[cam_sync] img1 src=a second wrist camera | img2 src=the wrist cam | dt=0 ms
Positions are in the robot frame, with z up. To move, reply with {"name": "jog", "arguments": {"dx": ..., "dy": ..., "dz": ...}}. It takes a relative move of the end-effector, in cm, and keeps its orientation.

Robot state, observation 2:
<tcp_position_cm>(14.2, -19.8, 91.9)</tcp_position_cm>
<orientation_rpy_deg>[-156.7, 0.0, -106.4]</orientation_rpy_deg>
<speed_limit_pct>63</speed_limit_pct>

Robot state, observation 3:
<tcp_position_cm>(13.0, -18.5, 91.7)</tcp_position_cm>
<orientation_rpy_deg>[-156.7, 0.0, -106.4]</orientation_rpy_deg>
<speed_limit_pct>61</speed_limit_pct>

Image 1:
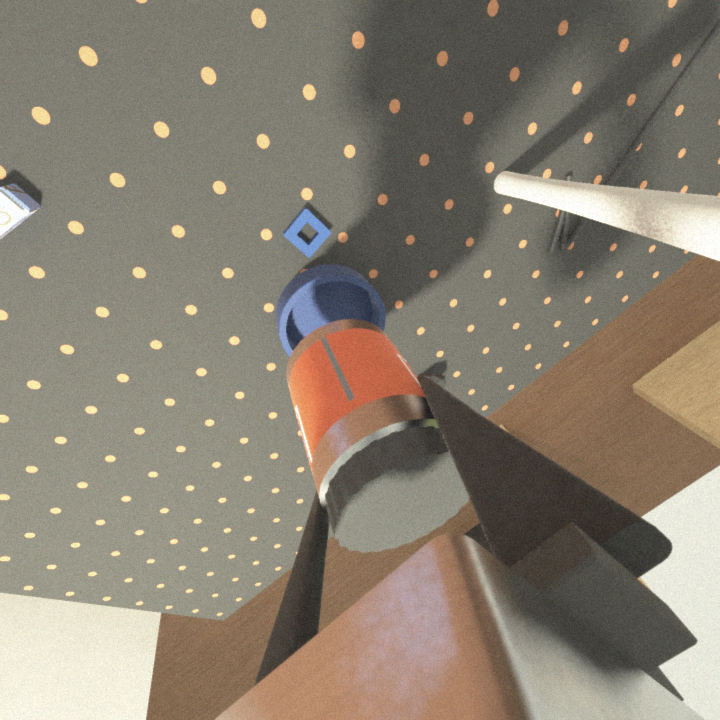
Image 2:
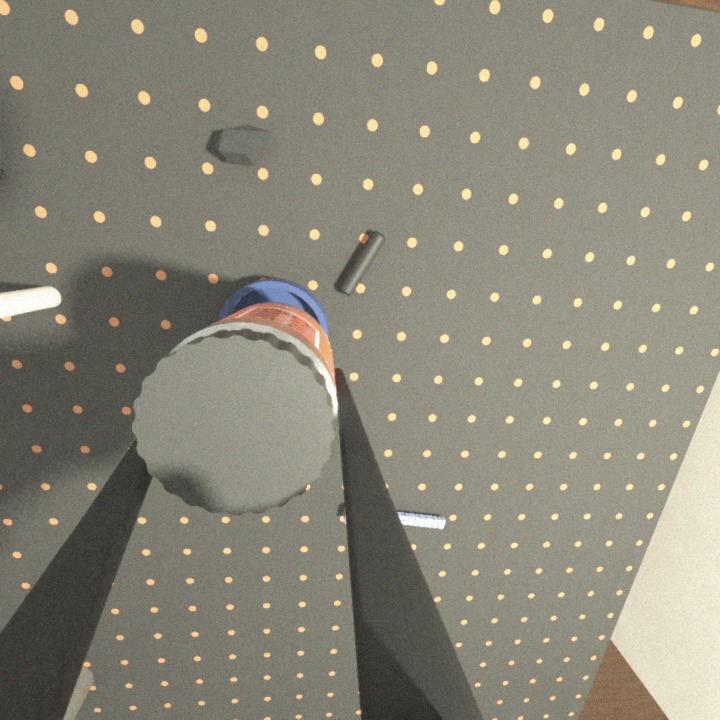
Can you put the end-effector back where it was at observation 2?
{"name": "jog", "arguments": {"dx": 1.2, "dy": -1.3, "dz": 0.2}}

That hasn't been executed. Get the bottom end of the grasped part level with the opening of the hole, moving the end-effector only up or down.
{"name": "jog", "arguments": {"dx": 0.0, "dy": 0.0, "dz": -3.9}}
